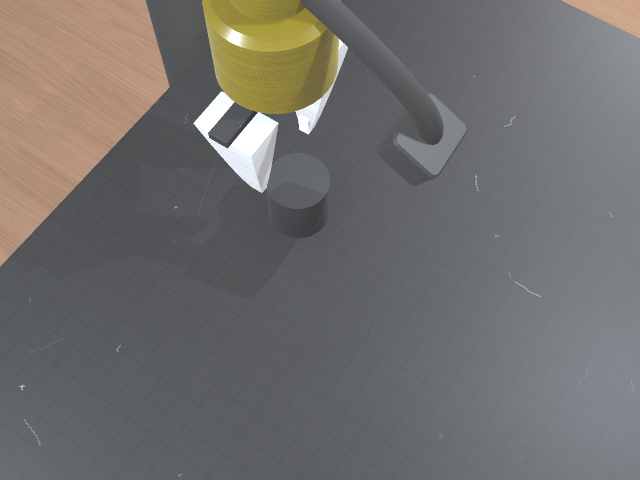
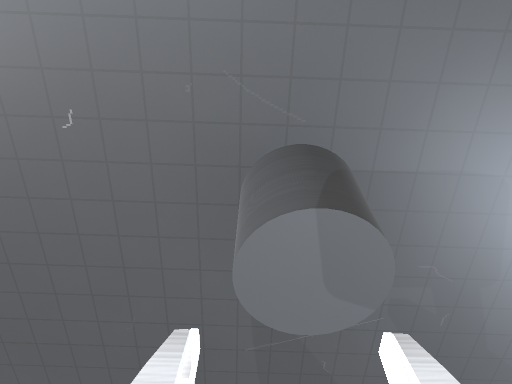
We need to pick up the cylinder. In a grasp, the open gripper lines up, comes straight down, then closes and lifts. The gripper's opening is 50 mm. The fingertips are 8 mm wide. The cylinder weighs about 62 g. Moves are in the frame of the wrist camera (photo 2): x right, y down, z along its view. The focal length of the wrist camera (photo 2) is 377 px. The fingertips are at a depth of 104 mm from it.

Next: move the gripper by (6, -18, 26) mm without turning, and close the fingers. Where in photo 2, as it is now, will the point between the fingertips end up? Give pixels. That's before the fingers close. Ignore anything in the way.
(301, 258)

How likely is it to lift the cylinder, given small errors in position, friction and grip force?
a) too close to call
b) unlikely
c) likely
c

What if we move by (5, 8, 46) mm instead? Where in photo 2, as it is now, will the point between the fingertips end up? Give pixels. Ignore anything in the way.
(291, 313)

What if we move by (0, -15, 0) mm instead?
(290, 284)

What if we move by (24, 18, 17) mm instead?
(359, 374)

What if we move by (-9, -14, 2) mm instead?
(257, 288)

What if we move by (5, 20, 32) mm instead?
(295, 361)

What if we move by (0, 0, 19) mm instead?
(284, 317)
